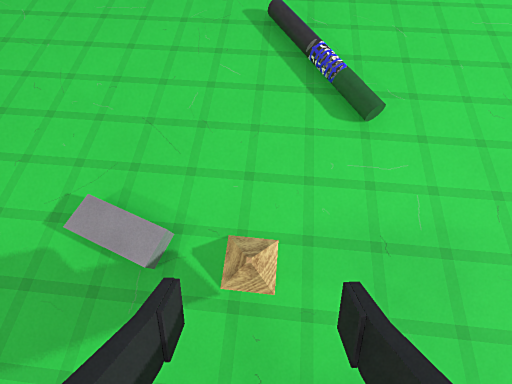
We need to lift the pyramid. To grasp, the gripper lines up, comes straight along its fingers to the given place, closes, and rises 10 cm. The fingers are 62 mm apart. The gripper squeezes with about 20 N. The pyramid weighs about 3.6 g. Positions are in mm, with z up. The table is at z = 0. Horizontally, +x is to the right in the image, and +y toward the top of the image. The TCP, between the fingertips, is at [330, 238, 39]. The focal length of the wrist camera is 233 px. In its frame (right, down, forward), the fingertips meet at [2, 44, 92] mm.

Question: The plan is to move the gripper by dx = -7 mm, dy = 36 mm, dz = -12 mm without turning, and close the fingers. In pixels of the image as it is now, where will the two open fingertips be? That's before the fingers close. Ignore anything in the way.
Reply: [185, 222] and [309, 224]

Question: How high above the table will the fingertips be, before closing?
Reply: 27 mm

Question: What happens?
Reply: The fingers miss it, and close on air.

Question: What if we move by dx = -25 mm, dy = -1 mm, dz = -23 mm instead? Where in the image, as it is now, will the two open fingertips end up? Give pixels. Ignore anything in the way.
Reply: [146, 301] and [273, 304]

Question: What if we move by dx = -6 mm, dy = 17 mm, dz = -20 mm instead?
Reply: [186, 263] and [310, 265]

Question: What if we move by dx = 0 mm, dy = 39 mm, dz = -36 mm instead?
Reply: [208, 227] and [311, 229]

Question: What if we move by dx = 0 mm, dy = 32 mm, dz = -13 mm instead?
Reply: [198, 230] and [322, 232]

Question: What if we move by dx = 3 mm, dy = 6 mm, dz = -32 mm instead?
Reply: [207, 286] and [324, 289]
